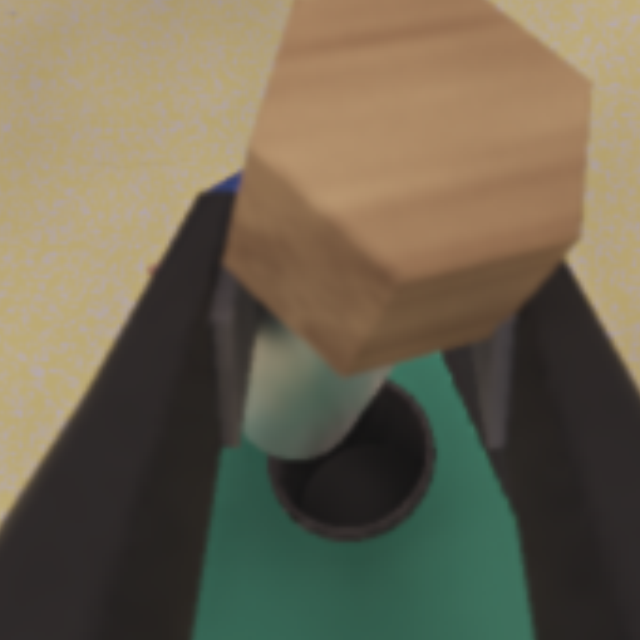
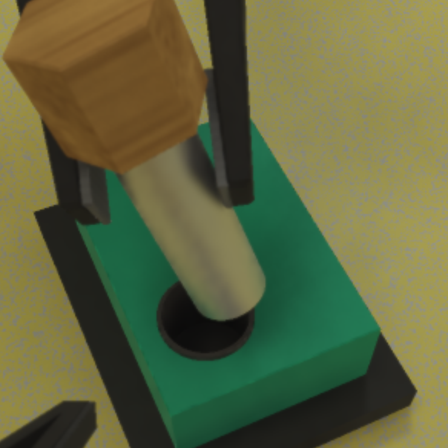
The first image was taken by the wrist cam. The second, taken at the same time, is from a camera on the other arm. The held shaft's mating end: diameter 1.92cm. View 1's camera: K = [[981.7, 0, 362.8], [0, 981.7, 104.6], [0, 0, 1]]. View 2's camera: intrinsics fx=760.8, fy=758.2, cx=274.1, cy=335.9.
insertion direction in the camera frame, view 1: [0.11, 0.67, 0.73]
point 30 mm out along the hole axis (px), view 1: (324, 357)
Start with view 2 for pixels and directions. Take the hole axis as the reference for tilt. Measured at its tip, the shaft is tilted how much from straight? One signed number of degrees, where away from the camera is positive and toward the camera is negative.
-9°
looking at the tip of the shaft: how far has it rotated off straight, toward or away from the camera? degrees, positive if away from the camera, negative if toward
-9°
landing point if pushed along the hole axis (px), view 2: (230, 319)
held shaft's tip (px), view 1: (295, 393)
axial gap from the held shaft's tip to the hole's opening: 15.3 mm
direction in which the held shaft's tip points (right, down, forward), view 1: [-0.20, 0.54, 0.82]
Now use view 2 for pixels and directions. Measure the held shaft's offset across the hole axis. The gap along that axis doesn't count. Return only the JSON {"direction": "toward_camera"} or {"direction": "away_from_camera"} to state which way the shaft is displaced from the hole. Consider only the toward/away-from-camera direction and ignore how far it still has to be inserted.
{"direction": "toward_camera"}
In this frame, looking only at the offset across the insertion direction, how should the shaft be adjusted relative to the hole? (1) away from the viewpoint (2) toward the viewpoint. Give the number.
1
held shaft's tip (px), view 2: (229, 289)
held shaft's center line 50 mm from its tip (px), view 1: (362, 254)
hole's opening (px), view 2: (205, 313)
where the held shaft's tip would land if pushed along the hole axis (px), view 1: (310, 436)
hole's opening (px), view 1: (350, 449)
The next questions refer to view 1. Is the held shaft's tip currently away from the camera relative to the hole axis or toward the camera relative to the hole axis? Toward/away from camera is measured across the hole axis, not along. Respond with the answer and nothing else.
away
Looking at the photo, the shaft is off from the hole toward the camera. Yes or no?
No
